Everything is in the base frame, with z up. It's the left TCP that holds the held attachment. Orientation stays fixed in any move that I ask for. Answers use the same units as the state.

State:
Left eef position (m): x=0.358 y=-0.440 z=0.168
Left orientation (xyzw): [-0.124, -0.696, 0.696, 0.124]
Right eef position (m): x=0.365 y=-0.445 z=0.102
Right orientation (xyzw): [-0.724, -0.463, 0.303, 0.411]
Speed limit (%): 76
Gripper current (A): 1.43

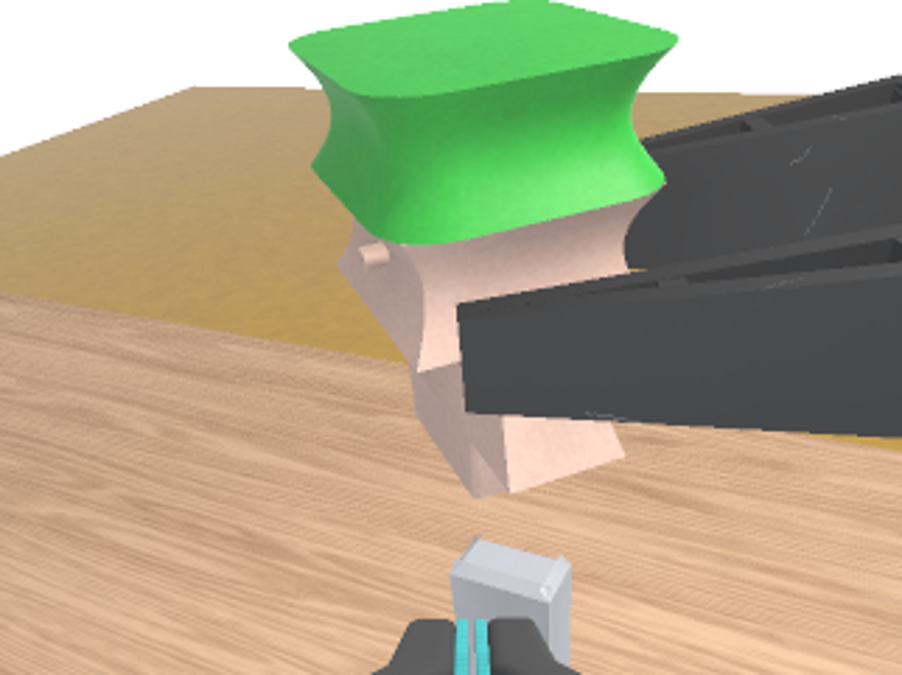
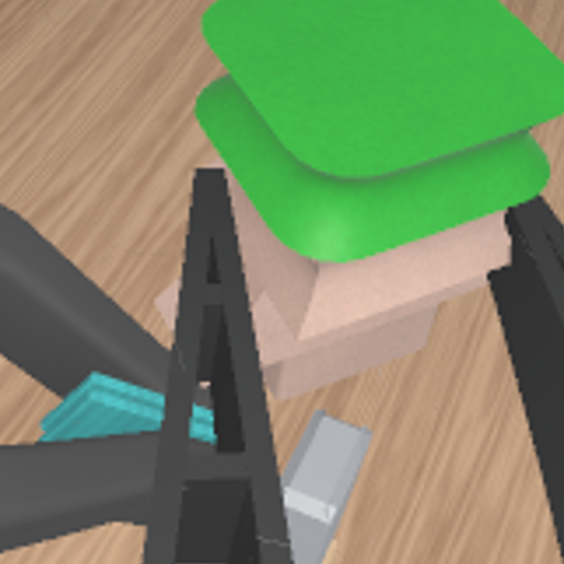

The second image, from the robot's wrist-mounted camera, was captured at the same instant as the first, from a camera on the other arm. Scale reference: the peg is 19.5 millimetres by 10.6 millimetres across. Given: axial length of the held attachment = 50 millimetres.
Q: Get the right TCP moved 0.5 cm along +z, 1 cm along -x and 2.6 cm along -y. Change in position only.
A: x=-0.010 y=-0.026 z=0.005
